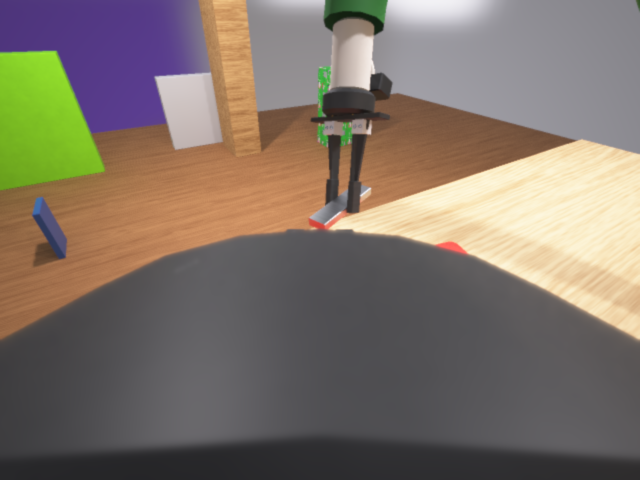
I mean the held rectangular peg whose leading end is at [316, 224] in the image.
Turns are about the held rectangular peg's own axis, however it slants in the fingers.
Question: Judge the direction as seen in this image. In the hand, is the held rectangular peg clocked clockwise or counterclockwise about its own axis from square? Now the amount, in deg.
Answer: 13° clockwise

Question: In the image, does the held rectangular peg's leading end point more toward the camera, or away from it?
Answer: toward

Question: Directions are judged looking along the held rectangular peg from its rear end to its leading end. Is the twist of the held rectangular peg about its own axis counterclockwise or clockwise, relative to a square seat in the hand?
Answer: counterclockwise
